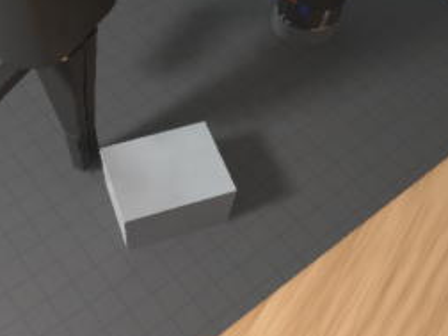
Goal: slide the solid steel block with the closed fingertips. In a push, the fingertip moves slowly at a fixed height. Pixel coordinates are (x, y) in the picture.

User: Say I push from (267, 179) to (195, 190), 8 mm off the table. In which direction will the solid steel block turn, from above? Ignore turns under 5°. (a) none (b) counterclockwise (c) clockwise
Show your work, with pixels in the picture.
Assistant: In the picture, it goes mostly left.
The center of mass is at (165, 186). Projected to the push's height, it's at (165, 197).
The push's line passes through the center of mass.
Pushing left, through the center of mass, slides it with almost no turn.
Answer: a
